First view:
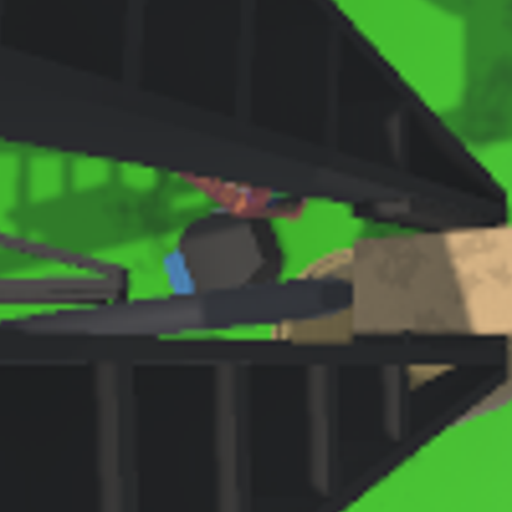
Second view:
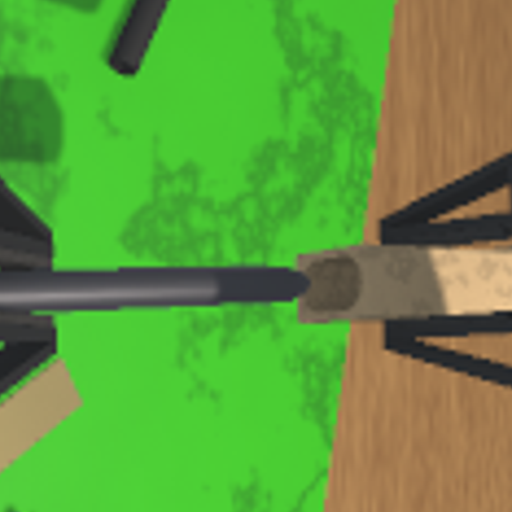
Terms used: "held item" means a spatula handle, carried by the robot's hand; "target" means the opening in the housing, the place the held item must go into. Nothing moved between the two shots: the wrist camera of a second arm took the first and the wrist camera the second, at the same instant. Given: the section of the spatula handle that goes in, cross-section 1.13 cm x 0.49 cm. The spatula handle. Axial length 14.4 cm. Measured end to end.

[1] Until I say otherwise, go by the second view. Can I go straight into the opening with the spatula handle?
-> No. Roll the spatula handle 8° counterclockwise, as seen from its tail end. Move the spatula handle 1.8 mm farther from the camera. Then guide it straight in.
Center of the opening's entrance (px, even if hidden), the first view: [402, 292]
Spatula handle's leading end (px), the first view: [338, 294]
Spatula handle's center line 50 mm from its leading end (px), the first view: [75, 325]
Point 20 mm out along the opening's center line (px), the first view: [277, 300]
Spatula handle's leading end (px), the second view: [294, 282]
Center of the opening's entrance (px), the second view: [330, 284]
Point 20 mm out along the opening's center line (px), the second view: [219, 283]
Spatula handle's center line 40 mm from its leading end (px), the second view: [43, 290]
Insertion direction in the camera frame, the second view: [0.79, -0.01, 0.61]
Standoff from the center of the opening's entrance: 8.2 mm
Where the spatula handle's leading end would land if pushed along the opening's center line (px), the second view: [338, 283]
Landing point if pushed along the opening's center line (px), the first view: [392, 291]
